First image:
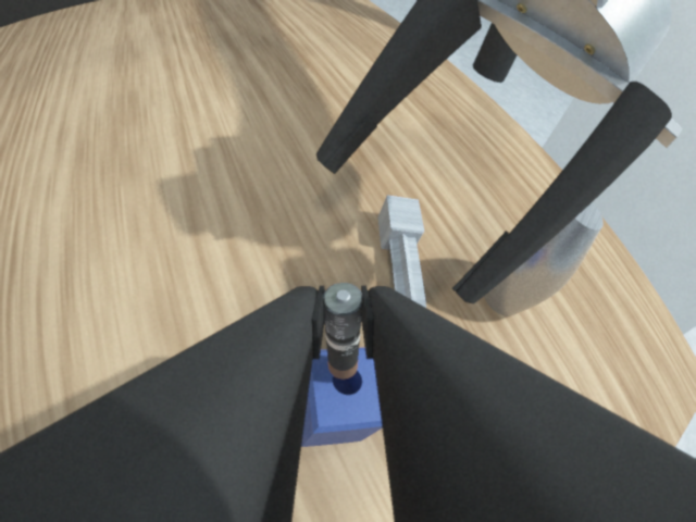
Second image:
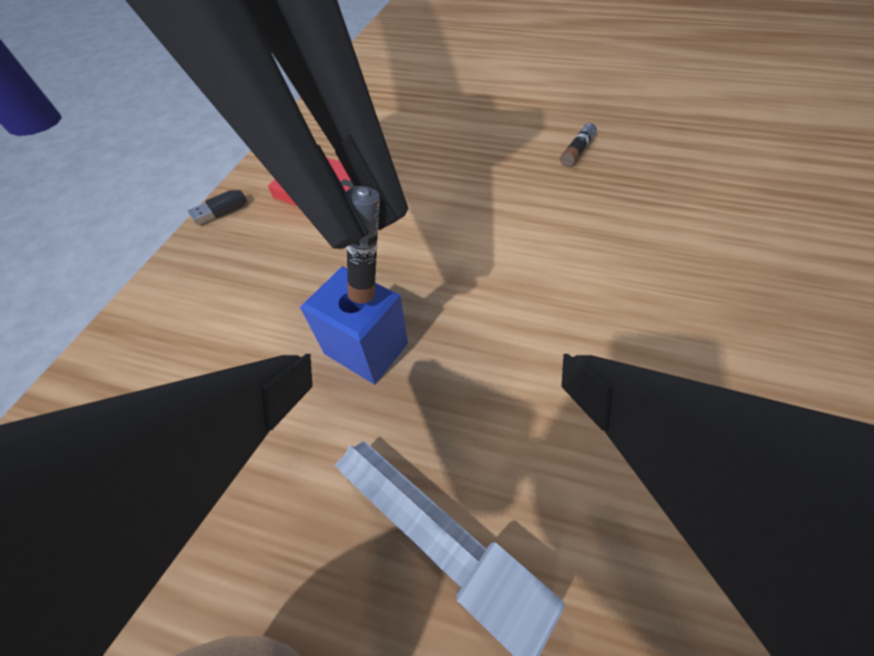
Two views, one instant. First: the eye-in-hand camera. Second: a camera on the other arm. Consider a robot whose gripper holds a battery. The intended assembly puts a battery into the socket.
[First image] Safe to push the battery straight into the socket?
No. Tilt the battery's upper end 12° right and 4° down in the image, pivoting on its bottom. Shift the battery 2.7 mm right and 3.8 mm down in the image. Then push it straight in.
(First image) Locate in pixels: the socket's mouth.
(347, 380)
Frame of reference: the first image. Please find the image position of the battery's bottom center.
(342, 365)
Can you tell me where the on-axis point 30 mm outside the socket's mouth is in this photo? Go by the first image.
(368, 350)
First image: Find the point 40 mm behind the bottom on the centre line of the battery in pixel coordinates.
(342, 306)
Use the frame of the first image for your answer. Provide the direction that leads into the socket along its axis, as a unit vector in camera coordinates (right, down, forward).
[-0.20, 0.57, 0.80]
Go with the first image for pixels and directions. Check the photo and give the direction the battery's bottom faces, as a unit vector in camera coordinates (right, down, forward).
[0.00, 0.63, 0.77]
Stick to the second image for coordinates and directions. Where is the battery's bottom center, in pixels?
(361, 294)
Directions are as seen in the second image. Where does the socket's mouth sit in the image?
(352, 302)
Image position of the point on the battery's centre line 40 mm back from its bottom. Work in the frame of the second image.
(362, 205)
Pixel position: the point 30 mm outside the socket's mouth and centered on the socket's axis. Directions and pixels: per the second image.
(334, 248)
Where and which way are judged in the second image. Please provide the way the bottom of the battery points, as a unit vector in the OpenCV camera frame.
[-0.16, 0.64, 0.75]
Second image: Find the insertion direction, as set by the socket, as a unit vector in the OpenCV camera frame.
[0.02, 0.56, 0.83]
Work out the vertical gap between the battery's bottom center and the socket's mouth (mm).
5.2 mm
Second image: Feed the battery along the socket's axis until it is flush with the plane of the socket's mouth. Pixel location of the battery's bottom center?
(363, 302)
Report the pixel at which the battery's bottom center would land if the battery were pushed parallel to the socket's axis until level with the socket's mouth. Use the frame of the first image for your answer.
(340, 370)
